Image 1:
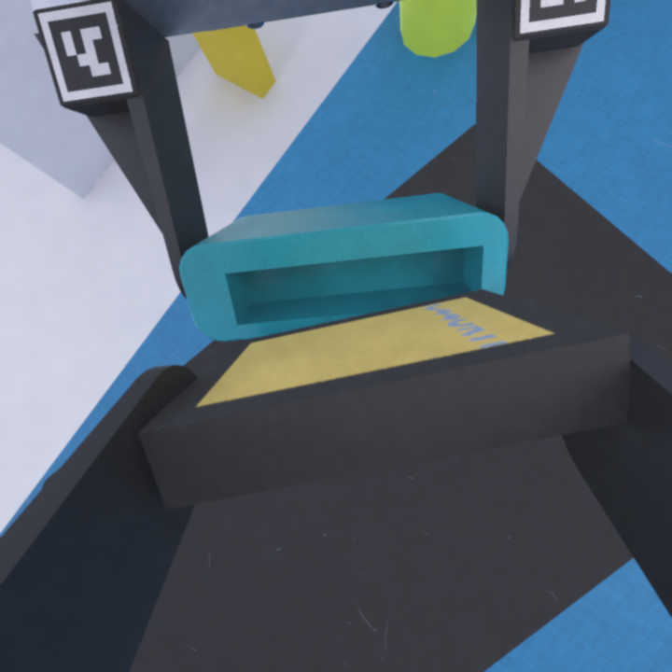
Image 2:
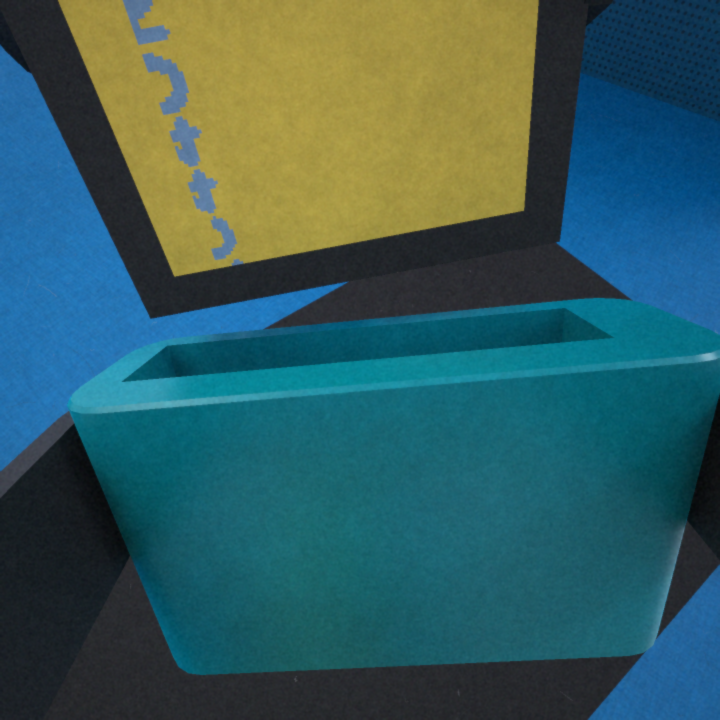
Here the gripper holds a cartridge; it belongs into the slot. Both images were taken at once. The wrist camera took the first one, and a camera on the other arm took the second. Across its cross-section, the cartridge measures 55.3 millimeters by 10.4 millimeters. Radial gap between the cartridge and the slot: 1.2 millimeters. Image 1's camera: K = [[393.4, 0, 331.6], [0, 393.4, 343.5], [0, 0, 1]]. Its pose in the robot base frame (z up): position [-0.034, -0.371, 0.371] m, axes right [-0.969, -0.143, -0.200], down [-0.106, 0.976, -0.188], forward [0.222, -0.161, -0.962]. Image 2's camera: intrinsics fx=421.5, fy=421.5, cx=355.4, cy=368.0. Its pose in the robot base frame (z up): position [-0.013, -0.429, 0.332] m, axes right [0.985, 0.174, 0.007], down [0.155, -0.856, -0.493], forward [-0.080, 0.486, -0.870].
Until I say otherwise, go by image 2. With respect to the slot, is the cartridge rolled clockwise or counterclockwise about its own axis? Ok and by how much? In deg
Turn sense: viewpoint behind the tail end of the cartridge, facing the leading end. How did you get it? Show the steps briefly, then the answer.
Across its leading end, its midline runs from (161, 302) to (541, 230)
Matched to the slot, that would run from (167, 294) to (550, 236)
So it's rolled about 6° counterclockwise
=> Counterclockwise, 6°
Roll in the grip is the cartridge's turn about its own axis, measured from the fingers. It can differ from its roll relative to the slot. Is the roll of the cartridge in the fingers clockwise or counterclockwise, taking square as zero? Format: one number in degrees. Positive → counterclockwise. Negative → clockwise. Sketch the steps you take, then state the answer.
Across its leading end, its midline runs from (161, 302) to (541, 230)
Square in the fingers, that would run from (168, 293) to (550, 237)
So it's rolled about 6° counterclockwise
=> 6
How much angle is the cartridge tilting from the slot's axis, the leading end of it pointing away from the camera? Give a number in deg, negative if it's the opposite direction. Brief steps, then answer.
If it were straight, the cartridge would be seen about 81° from end-on
It's seen about 69° from end-on
Its tail end leans 81 - 69 = 12° toward the camera, so its leading end points away from the camera
=> 12
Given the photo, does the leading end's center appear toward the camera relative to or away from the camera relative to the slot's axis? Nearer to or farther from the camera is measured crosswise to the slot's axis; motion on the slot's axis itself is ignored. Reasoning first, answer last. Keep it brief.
Image 2: leading end at (351, 266), slot at (359, 342)
Image 1: leading end at (360, 339), slot at (353, 287)
Let g be the gap along the axis, d the offset away from image 2's camera, and s the offset to the right in image 2
s ≈ 0.0 mm
In image 2 it looks 10.9 mm out along the axis: 0.94 g + 0.33 d = 10.9
In image 1 it looks 11.3 mm out along the axis: 0.31 g + 0.95 d + 0.09 s = 11.3
Solving: g = 8.4 mm, d = 9.2 mm
=> Away
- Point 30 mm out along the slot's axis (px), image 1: (356, 345)
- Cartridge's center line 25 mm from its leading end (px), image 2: (315, 50)
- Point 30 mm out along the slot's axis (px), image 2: (329, 67)
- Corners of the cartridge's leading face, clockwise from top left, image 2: (170, 288), (525, 221), (559, 241), (150, 319)
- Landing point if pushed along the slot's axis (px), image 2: (357, 321)
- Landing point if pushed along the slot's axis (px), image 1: (358, 324)
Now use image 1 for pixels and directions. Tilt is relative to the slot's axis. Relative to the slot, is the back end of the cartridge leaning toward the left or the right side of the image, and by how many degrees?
Toward the right side, 2 degrees
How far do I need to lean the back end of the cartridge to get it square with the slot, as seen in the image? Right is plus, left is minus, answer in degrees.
-2°
